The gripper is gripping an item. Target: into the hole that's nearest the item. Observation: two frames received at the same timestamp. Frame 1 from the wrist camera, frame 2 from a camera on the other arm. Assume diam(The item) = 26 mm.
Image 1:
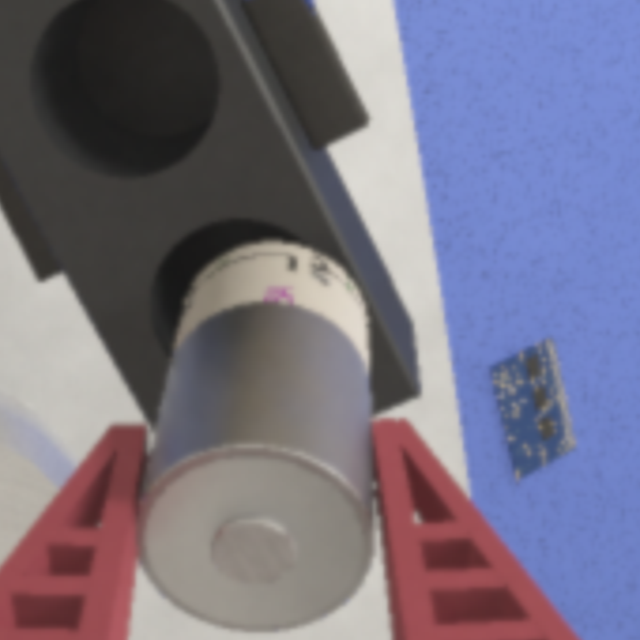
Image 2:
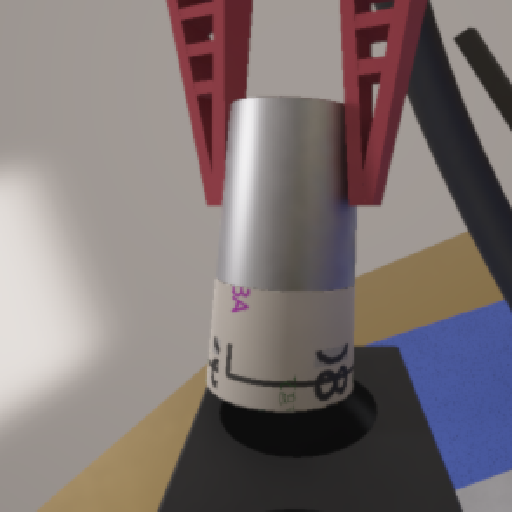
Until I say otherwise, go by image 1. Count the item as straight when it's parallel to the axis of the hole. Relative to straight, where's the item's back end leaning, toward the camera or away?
It's leaning away from the camera.
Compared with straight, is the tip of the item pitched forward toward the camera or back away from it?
The tip is pitched forward toward the camera.
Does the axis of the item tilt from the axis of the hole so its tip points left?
Yes
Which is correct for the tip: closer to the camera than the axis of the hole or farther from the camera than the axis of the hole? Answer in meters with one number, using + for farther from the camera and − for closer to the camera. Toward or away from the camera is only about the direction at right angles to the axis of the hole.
0.0006
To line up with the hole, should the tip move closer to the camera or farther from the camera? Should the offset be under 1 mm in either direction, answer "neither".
neither
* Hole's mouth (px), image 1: x=242, y=309
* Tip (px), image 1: x=274, y=325
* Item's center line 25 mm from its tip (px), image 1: x=265, y=421
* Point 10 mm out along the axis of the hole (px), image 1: x=235, y=333
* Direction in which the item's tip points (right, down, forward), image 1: [0.05, -0.38, 0.92]
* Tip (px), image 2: x=280, y=382
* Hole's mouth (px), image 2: x=298, y=405
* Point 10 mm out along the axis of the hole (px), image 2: x=299, y=344
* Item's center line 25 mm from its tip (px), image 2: x=288, y=236
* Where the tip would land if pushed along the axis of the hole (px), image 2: x=279, y=393
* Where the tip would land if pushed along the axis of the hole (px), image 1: x=275, y=321
